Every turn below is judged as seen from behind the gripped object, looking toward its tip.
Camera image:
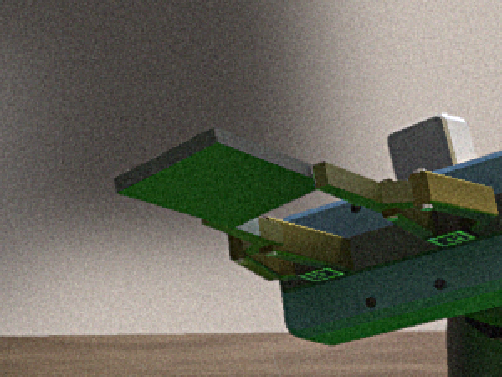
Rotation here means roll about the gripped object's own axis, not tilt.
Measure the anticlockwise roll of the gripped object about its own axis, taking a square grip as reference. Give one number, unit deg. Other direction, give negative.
-7
